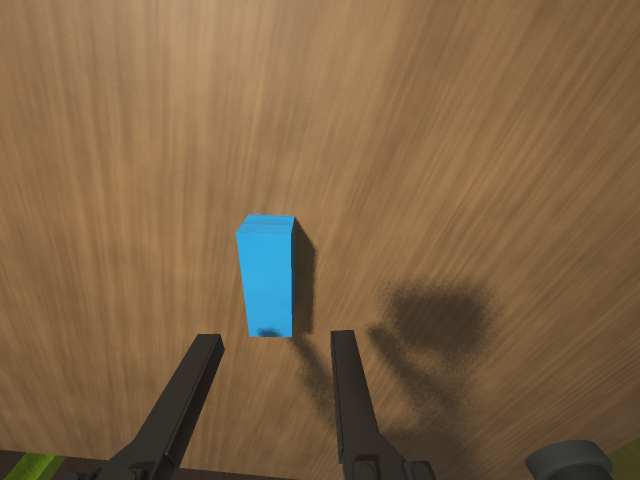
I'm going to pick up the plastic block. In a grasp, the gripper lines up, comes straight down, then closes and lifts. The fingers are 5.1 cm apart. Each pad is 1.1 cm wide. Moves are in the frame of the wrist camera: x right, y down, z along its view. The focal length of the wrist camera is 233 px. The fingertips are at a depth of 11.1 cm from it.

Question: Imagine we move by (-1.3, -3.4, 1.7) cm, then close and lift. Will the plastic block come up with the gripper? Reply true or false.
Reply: false
